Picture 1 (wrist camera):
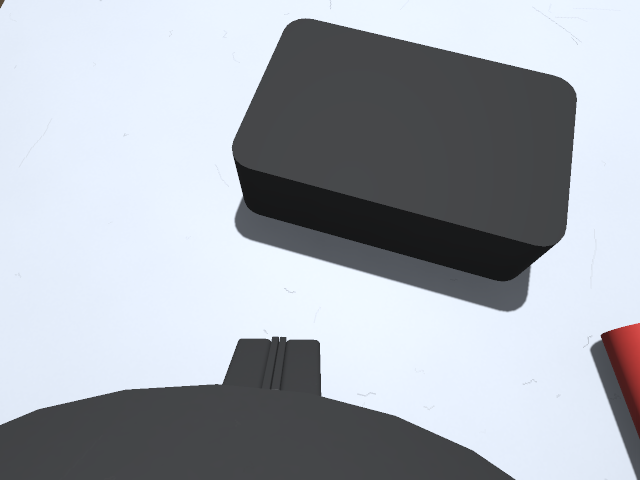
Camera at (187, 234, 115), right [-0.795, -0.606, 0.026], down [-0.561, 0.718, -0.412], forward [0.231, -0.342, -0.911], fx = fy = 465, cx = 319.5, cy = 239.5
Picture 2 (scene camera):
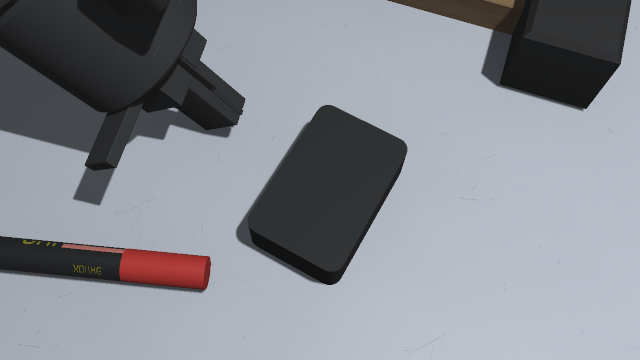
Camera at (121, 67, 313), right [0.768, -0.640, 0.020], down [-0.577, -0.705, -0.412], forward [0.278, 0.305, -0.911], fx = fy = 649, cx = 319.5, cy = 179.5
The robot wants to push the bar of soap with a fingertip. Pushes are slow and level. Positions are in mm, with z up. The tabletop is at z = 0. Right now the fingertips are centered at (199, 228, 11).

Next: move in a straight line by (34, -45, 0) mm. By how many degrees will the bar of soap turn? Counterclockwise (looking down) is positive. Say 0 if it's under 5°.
-22
